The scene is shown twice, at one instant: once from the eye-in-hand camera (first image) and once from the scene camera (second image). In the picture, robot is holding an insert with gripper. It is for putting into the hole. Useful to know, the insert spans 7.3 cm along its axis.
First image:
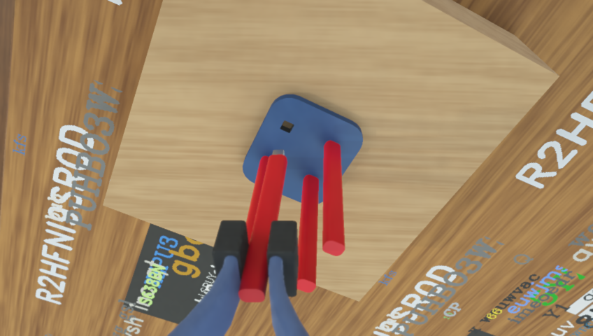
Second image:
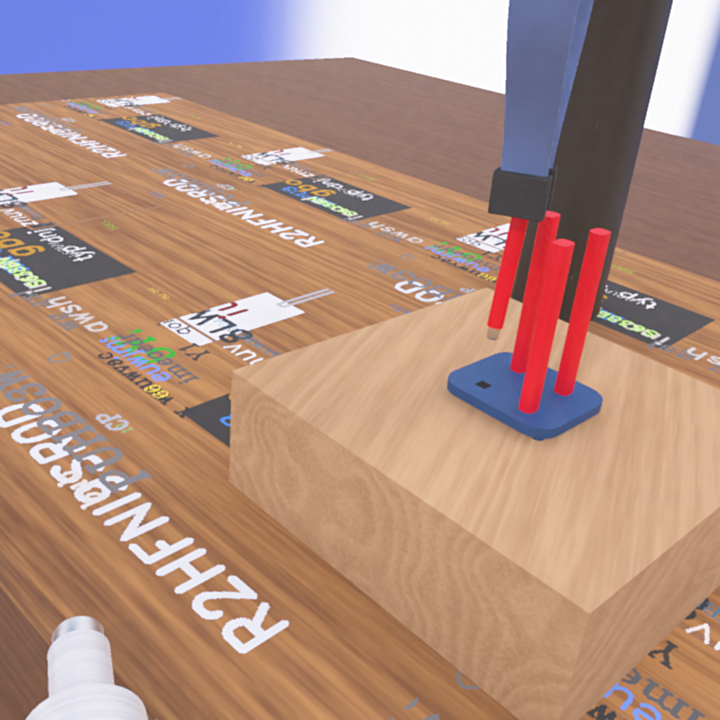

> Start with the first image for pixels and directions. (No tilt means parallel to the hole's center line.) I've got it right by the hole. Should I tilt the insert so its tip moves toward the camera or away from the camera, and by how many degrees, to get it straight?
Tip away from the camera, 2.8°

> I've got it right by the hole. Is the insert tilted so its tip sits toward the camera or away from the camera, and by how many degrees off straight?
Tip toward the camera, 2.8°

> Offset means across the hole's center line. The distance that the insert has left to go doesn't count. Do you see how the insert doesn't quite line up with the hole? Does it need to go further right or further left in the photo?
It needs to go further right.

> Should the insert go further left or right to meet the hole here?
right

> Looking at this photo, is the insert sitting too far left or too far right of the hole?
It's sitting too far left.

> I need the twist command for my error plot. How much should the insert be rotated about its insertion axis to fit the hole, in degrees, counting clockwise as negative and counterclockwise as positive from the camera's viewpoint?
-32.2°

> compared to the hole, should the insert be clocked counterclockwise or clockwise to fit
clockwise
